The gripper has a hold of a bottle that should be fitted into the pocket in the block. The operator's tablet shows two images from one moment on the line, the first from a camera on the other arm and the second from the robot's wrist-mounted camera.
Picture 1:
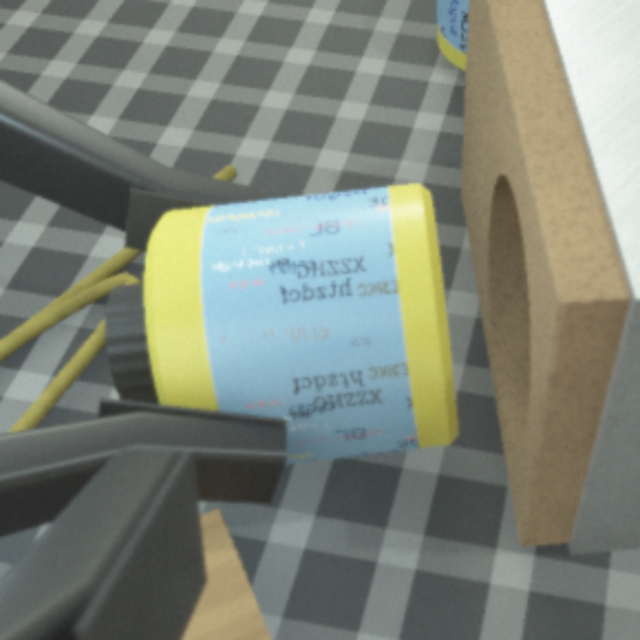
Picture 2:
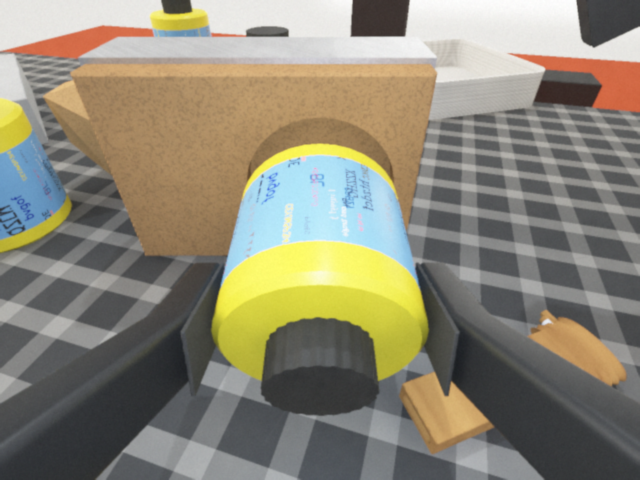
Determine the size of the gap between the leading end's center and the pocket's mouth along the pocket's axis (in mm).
13.9
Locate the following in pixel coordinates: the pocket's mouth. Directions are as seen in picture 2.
(320, 189)
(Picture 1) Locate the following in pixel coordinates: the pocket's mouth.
(507, 311)
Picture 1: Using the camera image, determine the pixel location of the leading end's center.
(443, 314)
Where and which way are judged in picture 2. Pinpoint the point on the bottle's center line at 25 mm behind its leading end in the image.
(320, 259)
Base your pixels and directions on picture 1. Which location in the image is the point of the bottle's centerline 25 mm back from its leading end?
(329, 328)
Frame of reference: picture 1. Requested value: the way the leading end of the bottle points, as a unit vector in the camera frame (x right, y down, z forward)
[0.99, -0.12, 0.02]
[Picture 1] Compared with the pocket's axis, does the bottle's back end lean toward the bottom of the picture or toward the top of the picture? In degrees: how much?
3° down
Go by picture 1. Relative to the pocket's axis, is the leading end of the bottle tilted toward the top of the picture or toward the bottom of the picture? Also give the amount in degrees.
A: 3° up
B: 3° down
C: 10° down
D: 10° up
A
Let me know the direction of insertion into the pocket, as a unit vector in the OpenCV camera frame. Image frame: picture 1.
[0.99, -0.07, 0.08]
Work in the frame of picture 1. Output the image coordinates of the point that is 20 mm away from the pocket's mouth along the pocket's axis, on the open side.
(415, 316)
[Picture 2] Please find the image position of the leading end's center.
(320, 209)
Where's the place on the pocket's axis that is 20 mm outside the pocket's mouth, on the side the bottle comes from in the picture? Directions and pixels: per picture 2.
(320, 219)
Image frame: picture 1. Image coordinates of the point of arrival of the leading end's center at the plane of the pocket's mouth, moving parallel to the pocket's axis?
(507, 310)
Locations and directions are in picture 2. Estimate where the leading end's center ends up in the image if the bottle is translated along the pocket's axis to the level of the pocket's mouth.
(320, 189)
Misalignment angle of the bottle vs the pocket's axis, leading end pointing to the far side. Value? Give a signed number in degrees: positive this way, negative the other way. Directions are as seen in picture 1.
-3
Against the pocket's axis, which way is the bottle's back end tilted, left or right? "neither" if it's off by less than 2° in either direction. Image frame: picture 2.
neither
